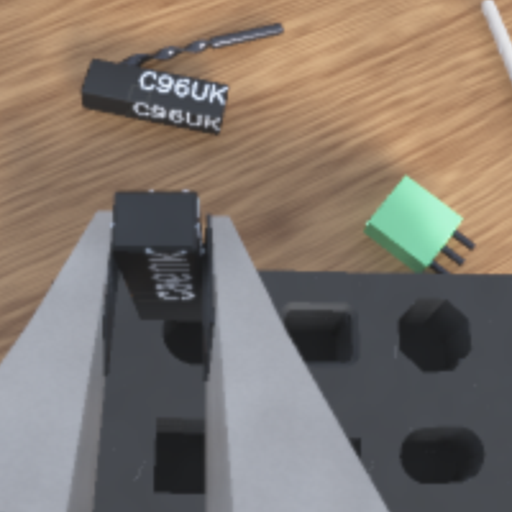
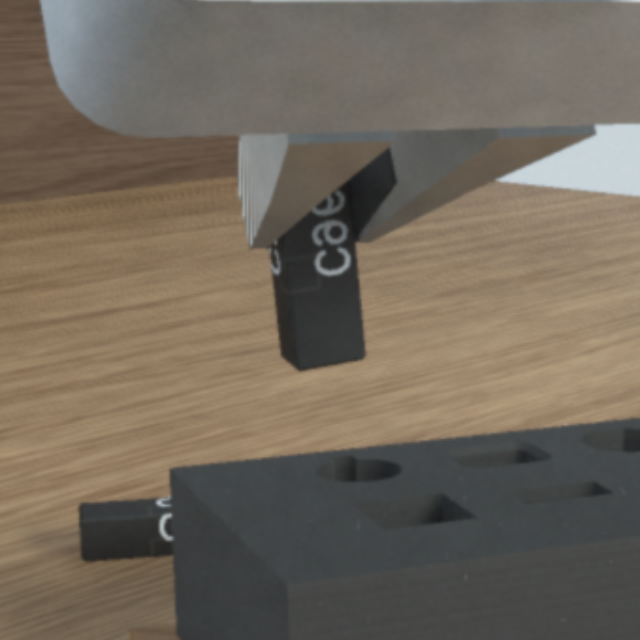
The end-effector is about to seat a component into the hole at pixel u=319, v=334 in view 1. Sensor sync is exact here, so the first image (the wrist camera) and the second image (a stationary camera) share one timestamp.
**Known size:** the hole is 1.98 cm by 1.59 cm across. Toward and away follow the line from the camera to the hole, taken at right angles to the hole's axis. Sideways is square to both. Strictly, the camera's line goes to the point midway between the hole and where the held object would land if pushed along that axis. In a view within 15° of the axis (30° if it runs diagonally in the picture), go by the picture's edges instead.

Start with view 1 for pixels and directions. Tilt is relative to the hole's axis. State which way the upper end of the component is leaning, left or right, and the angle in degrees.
Left, 3.9 degrees
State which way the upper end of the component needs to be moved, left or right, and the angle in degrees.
Right, 3.9 degrees
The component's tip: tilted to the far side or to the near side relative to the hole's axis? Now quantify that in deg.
5.4 degrees to the far side
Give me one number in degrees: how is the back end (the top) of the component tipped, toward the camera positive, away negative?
+5.4°
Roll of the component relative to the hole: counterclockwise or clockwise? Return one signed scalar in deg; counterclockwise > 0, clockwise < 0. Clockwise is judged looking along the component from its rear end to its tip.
0.0
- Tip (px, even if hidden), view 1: [173, 297]
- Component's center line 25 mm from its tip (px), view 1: [166, 266]
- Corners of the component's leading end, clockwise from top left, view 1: [145, 276], [203, 277], [202, 318], [143, 317]
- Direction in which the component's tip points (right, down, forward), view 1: [0.09, 0.46, 0.88]
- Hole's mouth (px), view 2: [497, 454]
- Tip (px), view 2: [323, 359]
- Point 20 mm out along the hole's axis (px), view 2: [497, 373]
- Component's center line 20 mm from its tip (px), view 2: [315, 274]
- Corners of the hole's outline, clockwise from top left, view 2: [446, 451], [522, 442], [549, 458], [472, 467]
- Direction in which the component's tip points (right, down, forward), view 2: [0.03, 0.94, 0.34]
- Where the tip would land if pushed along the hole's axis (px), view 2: [326, 473]
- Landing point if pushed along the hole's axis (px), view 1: [170, 328]
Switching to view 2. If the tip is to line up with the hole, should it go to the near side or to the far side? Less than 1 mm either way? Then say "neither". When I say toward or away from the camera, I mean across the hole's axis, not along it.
Far side
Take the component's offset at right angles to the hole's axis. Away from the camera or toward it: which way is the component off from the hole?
toward
